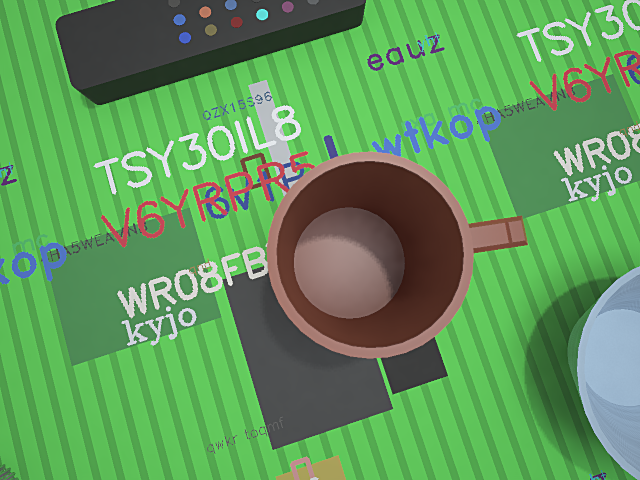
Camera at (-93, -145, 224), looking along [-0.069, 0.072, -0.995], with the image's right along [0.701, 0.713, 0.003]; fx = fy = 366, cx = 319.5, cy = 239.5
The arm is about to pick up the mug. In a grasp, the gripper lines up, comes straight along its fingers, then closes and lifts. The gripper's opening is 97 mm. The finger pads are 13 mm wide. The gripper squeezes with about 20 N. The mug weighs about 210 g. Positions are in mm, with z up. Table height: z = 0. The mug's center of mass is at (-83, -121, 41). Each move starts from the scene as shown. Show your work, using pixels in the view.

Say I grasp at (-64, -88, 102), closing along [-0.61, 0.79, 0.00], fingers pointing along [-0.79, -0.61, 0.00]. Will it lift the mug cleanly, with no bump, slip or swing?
Open fingertips: (487, 363) and (514, 82)
Their height above the table: 102 mm
Way in: clear.
Between the pads: nothing. They close 13 mm to the side of it.
Answer: No.

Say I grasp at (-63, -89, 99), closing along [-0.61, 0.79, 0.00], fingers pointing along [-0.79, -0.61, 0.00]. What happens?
Open fingertips: (480, 366) and (506, 90)
Their height above the table: 99 mm
Way in: clear.
Between the pads: nothing. They close 4 mm short of it.
Answer: The fingers miss it, and close on air.
